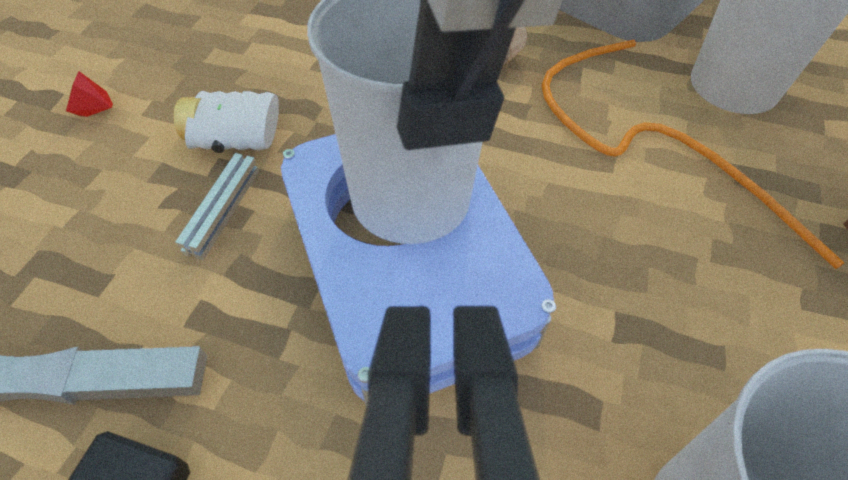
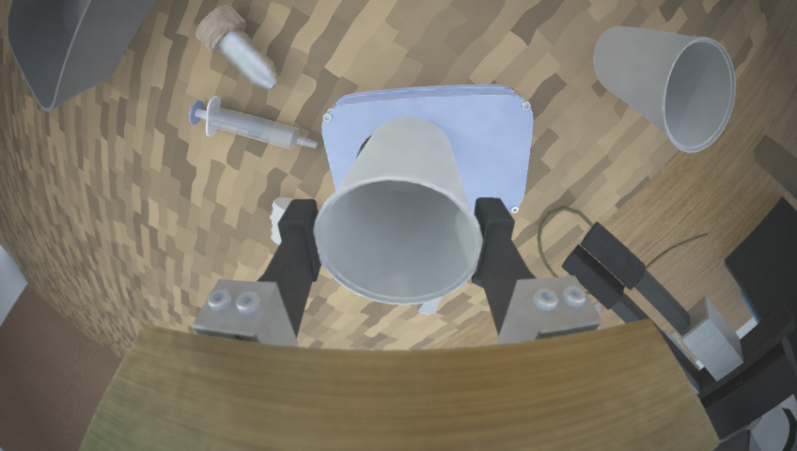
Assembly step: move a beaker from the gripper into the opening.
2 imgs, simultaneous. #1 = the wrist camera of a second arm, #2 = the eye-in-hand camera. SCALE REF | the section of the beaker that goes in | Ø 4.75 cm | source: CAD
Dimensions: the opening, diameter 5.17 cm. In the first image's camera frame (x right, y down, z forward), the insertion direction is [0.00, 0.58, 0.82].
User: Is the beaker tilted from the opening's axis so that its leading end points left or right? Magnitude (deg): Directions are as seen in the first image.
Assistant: 1° left
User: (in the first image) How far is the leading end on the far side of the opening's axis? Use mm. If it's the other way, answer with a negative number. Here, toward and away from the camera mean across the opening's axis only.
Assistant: -3.1
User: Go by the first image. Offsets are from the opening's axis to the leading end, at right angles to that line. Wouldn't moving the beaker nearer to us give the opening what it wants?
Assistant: No
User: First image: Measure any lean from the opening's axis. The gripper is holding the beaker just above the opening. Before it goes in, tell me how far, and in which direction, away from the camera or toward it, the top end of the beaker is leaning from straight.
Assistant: 3 degrees, away from the camera
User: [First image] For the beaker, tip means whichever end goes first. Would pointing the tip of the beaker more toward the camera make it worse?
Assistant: Yes
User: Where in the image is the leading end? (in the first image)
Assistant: (410, 196)
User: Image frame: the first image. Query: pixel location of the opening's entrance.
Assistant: (388, 193)
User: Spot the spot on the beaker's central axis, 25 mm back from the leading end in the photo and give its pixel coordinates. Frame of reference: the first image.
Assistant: (410, 151)
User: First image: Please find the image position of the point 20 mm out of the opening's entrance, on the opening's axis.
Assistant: (386, 160)
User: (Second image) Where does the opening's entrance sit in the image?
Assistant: (400, 168)
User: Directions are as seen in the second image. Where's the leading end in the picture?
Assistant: (409, 156)
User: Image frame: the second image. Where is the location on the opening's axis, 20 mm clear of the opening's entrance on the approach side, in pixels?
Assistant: (398, 187)
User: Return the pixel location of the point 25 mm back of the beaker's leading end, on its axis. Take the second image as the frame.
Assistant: (406, 178)
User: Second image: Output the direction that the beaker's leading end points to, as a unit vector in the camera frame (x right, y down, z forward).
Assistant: [0.08, -0.61, 0.79]
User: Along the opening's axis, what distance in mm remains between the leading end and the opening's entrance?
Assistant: 1.2 mm
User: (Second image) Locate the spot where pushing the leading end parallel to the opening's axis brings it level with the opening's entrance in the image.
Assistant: (409, 155)
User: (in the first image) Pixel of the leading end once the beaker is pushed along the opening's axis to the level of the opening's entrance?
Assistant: (410, 198)
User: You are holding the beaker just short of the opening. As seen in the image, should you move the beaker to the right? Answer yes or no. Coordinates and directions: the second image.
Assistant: No
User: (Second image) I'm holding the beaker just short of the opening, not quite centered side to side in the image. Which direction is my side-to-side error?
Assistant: Rightward.
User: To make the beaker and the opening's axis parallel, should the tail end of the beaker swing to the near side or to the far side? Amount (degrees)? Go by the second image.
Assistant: 1° to the far side
